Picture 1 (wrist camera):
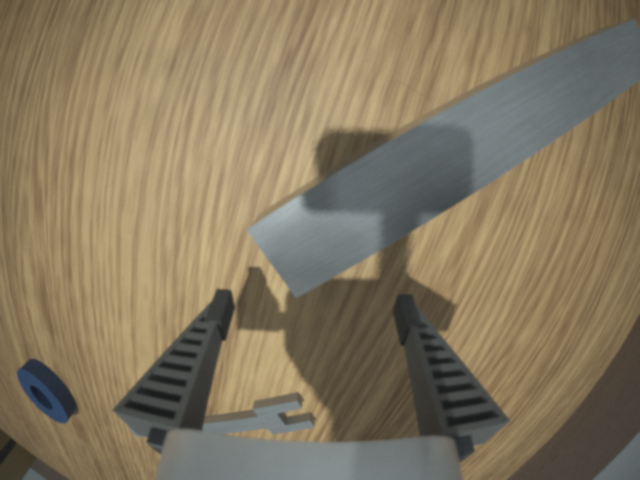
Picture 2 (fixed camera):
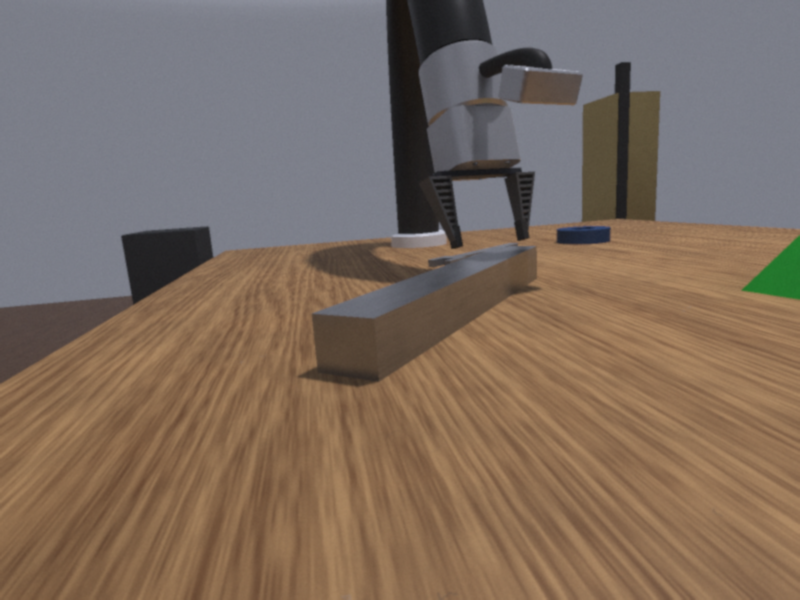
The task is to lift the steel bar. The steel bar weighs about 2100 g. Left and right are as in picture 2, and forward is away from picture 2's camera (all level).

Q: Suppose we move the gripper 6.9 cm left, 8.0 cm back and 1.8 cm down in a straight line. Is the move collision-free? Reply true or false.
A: false
